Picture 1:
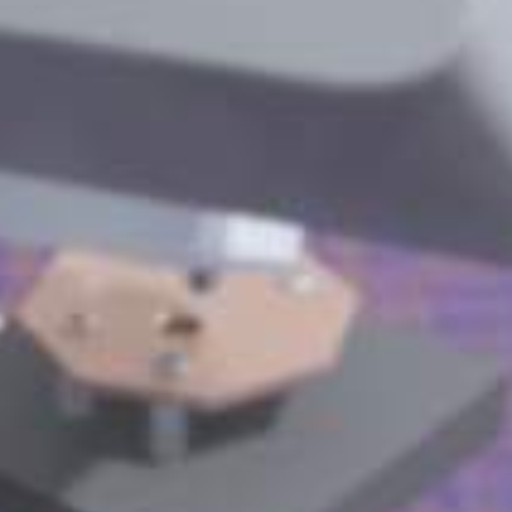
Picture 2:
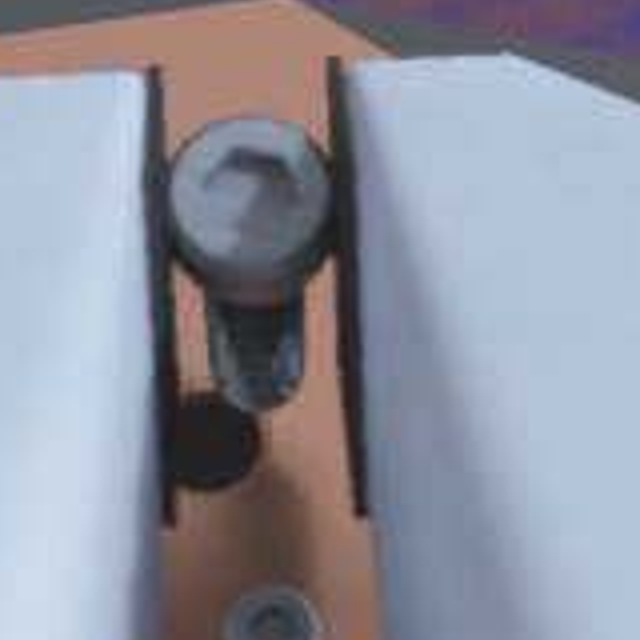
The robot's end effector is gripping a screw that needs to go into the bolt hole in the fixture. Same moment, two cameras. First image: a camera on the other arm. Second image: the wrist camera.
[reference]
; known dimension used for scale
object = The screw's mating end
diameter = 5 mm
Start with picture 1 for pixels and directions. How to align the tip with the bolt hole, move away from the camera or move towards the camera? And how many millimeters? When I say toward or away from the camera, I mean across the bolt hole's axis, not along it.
0.6 mm away
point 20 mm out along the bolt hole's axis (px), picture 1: (184, 198)
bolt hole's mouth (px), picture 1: (181, 323)
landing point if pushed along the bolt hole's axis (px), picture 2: (260, 424)
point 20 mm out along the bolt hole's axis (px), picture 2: (190, 255)
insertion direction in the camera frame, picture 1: [0.09, 0.81, 0.58]
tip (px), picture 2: (258, 369)
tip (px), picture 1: (203, 284)
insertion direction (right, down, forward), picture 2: [0.04, 0.54, 0.84]
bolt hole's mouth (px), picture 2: (206, 435)
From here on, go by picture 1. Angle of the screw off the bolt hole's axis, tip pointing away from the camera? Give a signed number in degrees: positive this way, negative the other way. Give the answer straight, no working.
7
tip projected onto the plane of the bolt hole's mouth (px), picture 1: (201, 325)
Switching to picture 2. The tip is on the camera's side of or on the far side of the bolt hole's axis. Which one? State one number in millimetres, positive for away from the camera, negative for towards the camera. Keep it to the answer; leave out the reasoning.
0.4
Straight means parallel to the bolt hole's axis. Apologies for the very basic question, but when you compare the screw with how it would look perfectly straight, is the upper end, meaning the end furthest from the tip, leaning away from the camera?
No
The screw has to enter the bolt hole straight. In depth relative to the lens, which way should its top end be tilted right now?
Away from the lens
